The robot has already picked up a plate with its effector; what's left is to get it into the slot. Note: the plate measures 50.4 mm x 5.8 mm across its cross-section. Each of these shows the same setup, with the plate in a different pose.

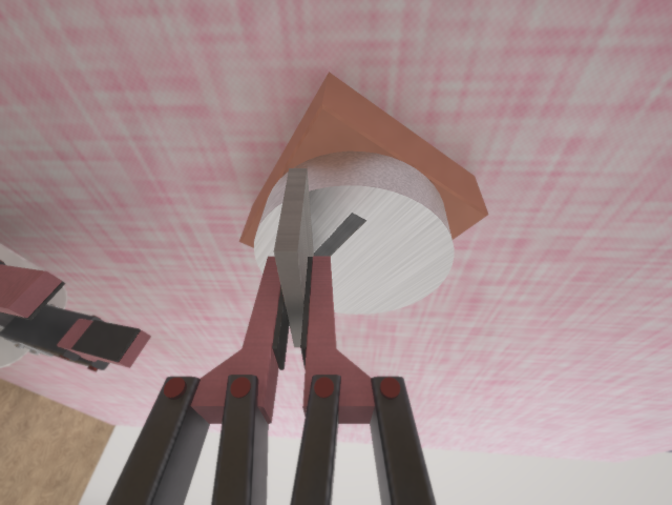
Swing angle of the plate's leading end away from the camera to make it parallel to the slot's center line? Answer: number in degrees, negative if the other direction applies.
-3
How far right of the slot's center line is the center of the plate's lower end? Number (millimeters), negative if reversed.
-9.5
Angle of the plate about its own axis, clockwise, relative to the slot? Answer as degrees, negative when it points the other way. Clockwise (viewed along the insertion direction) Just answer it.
-32
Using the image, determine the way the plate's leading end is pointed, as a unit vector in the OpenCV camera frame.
[0.00, -0.73, 0.68]

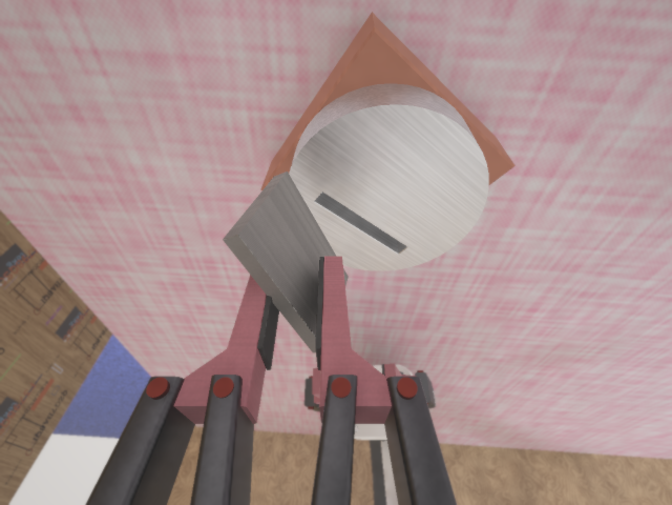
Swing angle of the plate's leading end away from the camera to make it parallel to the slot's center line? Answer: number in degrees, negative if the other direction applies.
-5
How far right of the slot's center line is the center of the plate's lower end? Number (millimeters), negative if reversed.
-20.3
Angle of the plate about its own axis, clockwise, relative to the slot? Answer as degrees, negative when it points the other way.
+26
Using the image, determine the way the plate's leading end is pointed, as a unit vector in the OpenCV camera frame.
[0.22, -0.63, 0.75]

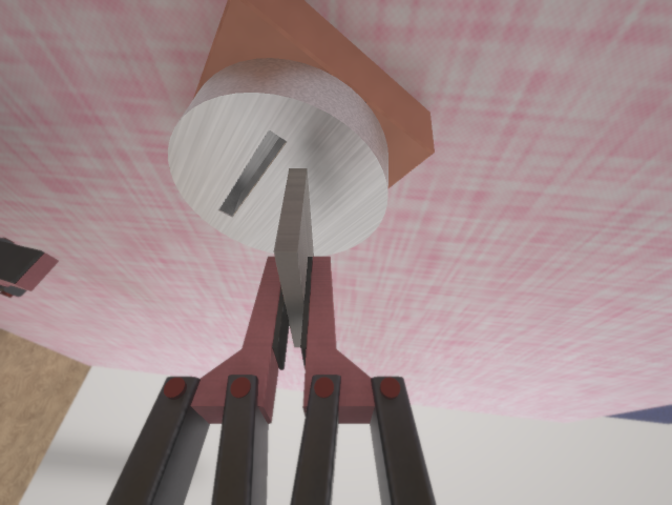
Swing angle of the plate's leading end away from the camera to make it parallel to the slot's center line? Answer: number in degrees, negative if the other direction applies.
-10
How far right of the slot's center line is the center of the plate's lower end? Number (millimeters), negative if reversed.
+24.8
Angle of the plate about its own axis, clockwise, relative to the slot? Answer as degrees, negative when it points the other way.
-36
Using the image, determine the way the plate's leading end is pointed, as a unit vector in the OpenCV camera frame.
[0.00, -0.73, 0.68]

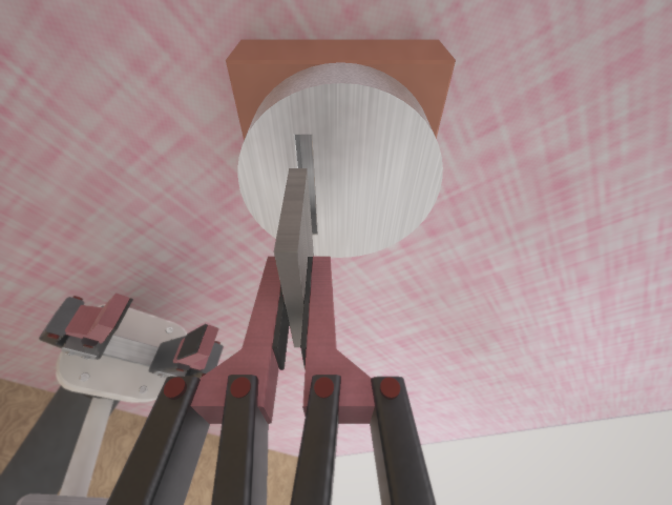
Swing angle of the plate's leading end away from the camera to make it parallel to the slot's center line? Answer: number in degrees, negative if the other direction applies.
0
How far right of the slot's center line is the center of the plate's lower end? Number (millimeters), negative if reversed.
0.0
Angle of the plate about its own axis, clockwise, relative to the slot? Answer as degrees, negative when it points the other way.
0
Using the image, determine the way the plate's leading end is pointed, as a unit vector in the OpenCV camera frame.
[0.00, -0.73, 0.68]
